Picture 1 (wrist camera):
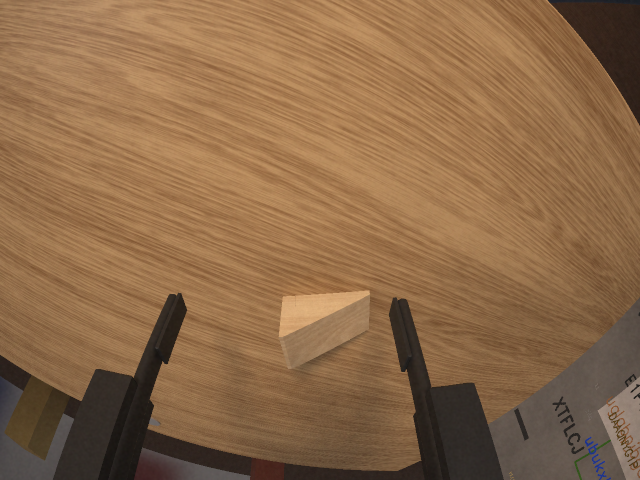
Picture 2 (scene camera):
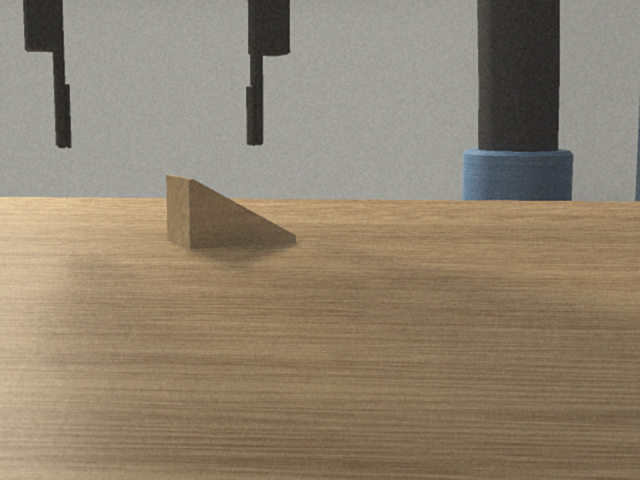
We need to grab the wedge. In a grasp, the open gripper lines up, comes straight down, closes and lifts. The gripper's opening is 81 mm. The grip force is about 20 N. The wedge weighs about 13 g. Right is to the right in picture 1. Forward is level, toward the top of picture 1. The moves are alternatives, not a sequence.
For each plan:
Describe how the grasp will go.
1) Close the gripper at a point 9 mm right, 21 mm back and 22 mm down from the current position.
The fingers miss it, and close on air.
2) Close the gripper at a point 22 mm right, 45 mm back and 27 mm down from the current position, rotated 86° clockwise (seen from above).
It's held firmly, and lifts cleanly.
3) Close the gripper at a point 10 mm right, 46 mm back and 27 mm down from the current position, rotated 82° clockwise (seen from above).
It's held firmly, and lifts cleanly.
